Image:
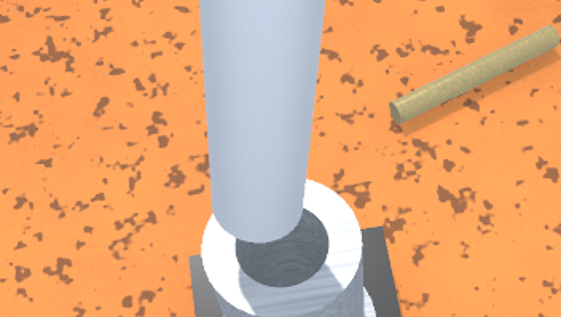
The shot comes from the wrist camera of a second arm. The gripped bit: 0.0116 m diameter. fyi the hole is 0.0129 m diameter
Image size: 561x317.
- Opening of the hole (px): (282, 244)
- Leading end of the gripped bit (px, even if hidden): (257, 209)
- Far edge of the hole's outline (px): (272, 205)
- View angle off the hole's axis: 29°
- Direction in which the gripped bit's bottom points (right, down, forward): [-0.14, 0.42, 0.90]
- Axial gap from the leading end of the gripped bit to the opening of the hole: 7.0 mm
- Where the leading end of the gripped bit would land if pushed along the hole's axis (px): (264, 235)
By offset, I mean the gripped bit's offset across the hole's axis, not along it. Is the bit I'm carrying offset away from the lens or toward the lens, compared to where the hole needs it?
It's offset away from the lens.
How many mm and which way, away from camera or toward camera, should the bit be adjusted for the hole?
2.0 mm toward the camera.
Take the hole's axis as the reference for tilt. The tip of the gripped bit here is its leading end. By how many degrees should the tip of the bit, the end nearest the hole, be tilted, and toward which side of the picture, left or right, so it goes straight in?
9° to the right
